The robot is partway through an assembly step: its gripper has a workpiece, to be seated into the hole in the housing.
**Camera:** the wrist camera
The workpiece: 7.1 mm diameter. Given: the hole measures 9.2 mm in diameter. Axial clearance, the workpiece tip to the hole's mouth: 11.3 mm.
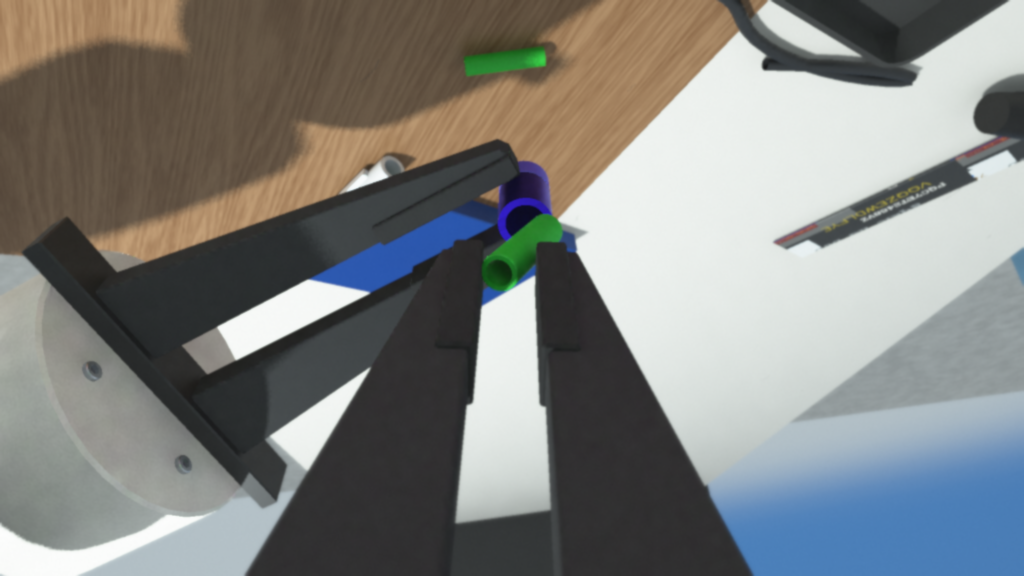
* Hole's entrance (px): (525, 223)
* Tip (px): (546, 230)
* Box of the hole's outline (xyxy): [505, 204, 545, 241]
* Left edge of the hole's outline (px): (505, 224)
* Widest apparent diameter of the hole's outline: 41 px
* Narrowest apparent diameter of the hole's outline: 37 px
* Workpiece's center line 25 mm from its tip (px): (507, 265)
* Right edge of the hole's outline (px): (545, 222)
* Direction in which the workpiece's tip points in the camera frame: [0.33, -0.33, 0.89]
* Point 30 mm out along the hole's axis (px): (528, 289)
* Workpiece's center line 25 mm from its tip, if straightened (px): (551, 289)
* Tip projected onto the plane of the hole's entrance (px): (544, 208)

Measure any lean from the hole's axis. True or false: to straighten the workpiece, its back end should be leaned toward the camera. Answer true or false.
false

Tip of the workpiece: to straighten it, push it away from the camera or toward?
Toward

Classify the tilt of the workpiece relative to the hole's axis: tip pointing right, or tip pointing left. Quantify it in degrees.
Right, 18.1°

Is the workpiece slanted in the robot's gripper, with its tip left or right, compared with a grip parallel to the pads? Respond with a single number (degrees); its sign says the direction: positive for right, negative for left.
18.6

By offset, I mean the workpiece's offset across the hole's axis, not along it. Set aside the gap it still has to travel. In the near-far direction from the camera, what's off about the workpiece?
It's too near the camera.

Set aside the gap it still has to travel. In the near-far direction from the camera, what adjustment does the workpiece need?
Move it farther from the camera.
